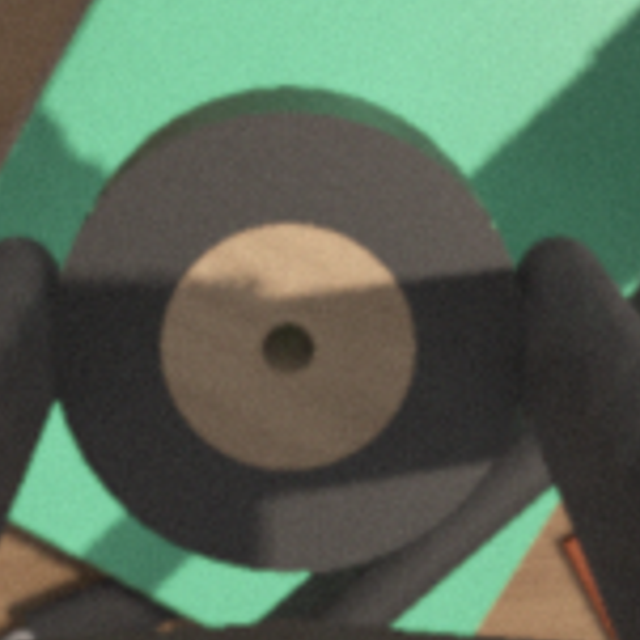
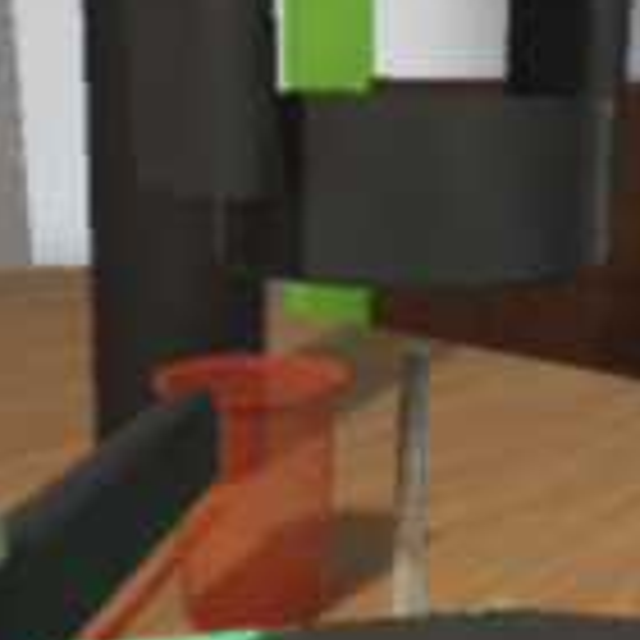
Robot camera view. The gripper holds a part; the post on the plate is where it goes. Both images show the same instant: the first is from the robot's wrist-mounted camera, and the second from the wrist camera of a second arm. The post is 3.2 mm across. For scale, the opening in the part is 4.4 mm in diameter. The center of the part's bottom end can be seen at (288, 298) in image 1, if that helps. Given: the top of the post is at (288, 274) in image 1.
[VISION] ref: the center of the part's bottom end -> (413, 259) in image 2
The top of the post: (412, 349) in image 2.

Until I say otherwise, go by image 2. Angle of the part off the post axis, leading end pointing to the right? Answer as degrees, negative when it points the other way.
0
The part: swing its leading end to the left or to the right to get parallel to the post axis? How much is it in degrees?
0 deg
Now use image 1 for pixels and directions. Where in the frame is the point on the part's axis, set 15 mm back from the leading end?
(288, 343)
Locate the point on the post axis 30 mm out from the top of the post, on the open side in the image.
(288, 361)
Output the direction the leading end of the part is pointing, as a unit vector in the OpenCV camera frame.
[0.00, -0.20, 0.98]
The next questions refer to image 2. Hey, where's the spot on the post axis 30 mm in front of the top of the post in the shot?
(415, 55)
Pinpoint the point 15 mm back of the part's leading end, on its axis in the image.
(414, 111)
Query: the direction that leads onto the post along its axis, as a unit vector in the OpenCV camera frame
[-0.03, 0.97, 0.24]
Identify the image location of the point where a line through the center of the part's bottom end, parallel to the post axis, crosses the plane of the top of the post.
(412, 349)
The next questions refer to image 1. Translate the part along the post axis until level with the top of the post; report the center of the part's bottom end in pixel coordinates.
(288, 274)
